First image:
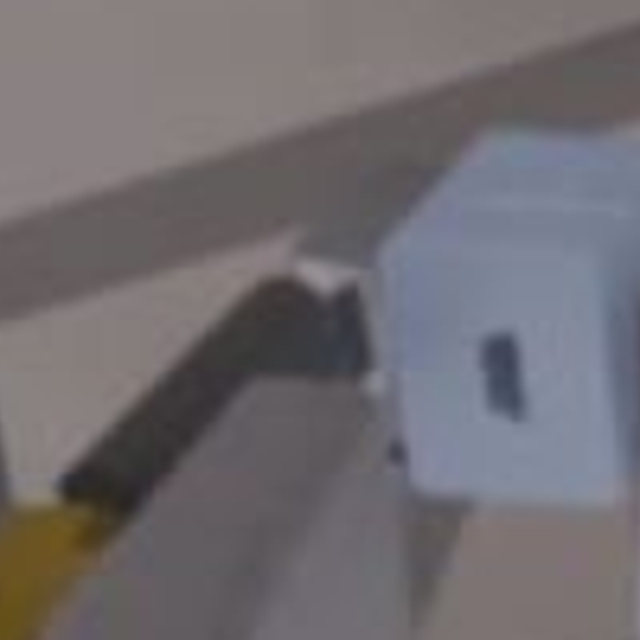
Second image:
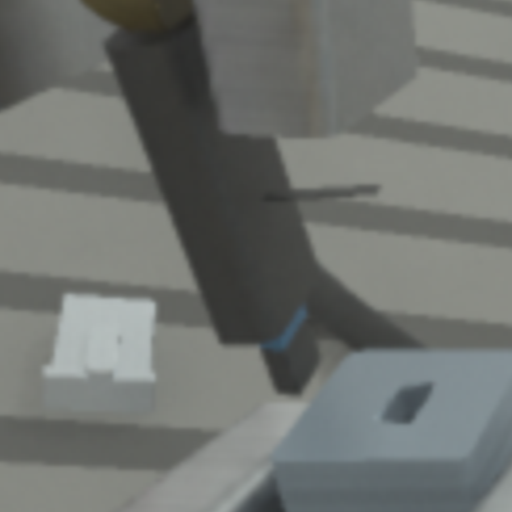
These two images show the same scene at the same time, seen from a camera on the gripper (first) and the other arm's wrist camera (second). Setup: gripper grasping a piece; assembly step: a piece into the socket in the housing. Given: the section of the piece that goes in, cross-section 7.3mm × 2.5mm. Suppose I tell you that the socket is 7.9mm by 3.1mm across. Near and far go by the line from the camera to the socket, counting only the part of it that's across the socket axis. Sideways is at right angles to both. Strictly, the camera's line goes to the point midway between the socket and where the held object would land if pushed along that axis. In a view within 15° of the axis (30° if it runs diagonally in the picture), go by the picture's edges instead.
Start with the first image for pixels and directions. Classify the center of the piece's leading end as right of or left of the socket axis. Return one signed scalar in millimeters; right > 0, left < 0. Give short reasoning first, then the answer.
Tip at (352, 322), socket at (501, 379)
Gap along the axis ≈ 0.3 mm
Pushed straight in, it lands at (354, 320)
Its miss has a component of 152.3 px left
Scale that way ≈ 13.97 px/mm
Offset = 152.3 / 13.97 = 10.9 mm
Final answer: -10.9
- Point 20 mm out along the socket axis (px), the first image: (406, 514)
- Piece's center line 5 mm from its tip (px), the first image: (323, 354)
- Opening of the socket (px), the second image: (405, 402)
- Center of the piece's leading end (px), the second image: (298, 378)
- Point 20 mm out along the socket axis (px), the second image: (357, 194)
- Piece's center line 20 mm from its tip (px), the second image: (224, 175)
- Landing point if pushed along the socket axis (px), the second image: (299, 381)

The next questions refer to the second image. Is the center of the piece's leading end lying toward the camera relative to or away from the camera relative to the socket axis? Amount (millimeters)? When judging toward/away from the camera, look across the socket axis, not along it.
8.1 mm away

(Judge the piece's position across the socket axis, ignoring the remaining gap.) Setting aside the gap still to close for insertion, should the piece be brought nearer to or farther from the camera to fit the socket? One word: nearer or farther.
nearer
